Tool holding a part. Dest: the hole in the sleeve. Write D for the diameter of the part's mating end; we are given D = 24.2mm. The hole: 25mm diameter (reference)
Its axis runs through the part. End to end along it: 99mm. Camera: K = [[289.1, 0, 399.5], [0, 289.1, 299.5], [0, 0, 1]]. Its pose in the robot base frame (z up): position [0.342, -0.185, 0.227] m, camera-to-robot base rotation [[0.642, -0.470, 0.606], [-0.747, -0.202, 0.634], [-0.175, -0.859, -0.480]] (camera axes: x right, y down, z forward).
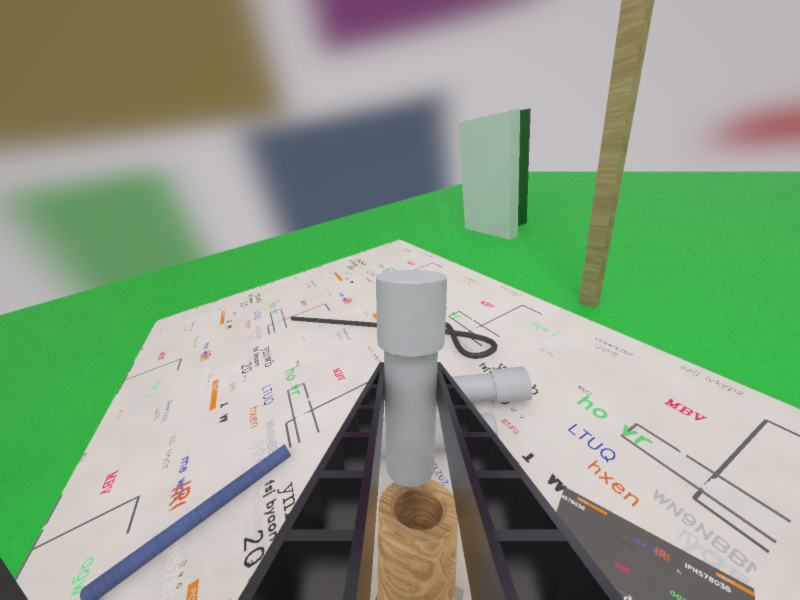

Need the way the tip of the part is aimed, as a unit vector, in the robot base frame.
[-0.30, -0.04, -0.95]
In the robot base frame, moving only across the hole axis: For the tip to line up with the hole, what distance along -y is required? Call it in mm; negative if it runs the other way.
+3.8
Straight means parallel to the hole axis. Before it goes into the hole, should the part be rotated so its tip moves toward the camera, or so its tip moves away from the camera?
It should be rotated so its tip moves toward the camera.
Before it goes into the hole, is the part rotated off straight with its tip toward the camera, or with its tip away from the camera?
It's rotated with its tip away from the camera.
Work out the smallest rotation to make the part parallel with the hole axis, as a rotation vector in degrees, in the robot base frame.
[-4, 7, 1]
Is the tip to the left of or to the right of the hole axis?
Left
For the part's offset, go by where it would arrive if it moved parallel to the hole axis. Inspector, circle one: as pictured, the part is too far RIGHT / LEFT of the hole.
Left
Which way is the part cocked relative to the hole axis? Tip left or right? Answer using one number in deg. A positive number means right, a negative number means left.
+1
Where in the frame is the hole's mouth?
(418, 504)
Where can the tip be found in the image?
(410, 468)
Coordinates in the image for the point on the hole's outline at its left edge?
(394, 502)
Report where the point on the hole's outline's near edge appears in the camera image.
(418, 526)
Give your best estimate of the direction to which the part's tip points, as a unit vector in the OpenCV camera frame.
[0.00, 0.97, 0.26]
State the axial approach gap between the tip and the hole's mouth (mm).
19.9 mm
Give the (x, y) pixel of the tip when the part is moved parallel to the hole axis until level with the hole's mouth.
(409, 503)
